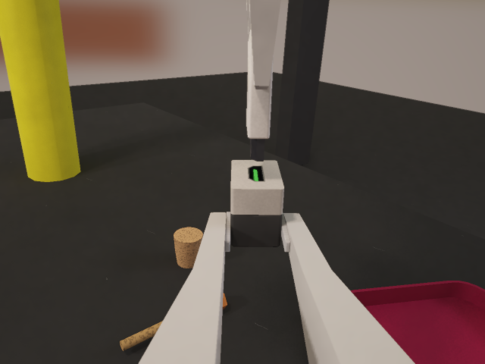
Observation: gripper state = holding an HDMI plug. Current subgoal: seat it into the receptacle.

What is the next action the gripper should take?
It's lined up and straight, so push it straight in.
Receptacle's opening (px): (255, 173)
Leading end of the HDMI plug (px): (256, 154)
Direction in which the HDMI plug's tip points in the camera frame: [-0.02, 0.91, 0.41]
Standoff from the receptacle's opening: 7.4 mm
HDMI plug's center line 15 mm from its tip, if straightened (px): (257, 114)
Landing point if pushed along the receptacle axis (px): (255, 173)
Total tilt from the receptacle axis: 0 deg
